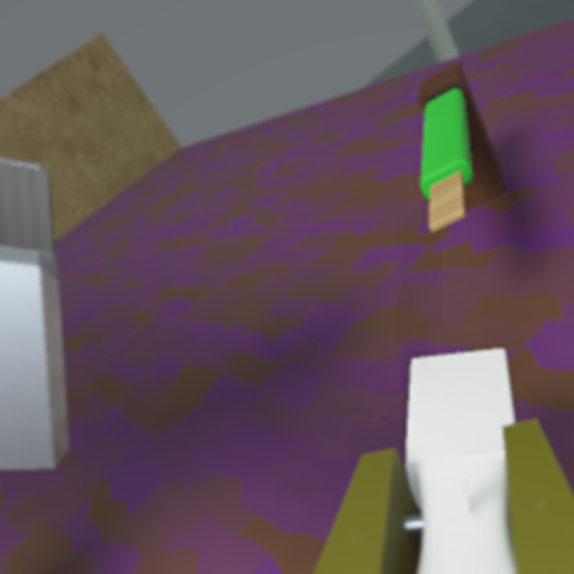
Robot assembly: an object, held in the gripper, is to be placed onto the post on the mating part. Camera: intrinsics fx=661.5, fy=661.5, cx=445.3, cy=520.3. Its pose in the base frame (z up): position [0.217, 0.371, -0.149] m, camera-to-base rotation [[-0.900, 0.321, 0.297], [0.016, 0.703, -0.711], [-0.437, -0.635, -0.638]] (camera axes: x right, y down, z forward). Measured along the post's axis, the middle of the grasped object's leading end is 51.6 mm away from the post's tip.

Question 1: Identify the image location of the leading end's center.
[460, 376]
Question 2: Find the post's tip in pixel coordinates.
[447, 222]
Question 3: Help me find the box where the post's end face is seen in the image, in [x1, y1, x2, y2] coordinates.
[430, 211, 465, 233]
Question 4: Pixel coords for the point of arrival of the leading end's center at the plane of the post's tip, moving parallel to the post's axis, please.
[455, 242]
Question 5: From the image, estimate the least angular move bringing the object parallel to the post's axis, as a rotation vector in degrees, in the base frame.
[0, 0, 0]
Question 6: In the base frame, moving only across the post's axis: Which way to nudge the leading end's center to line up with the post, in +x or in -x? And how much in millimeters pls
0.3 mm -x
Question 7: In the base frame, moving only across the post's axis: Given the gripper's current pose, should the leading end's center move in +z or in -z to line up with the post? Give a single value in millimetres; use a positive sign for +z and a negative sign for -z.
4.5
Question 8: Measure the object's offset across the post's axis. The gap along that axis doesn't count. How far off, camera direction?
4.3 mm too far from the camera.
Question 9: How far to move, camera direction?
4.3 mm toward the camera.
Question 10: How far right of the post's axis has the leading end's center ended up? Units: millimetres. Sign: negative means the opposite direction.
1.5
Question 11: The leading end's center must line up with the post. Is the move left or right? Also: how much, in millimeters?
1.5 mm left
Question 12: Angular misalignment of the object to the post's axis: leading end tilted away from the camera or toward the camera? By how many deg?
0°
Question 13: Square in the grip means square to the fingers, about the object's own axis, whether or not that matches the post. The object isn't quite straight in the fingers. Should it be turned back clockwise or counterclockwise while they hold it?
It should be turned back counterclockwise, 7 degrees.
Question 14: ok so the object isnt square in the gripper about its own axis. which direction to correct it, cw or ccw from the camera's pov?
ccw
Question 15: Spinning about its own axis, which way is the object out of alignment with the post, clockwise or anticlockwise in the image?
It's out clockwise.
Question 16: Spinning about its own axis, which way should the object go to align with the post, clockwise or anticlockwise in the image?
It should go anticlockwise.
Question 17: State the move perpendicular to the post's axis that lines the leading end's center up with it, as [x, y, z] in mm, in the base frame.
[-0.3, 0.0, 4.5]
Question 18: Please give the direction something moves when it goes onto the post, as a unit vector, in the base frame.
[-0.01, -1.00, 0.00]
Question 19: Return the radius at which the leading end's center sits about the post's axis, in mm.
4.6
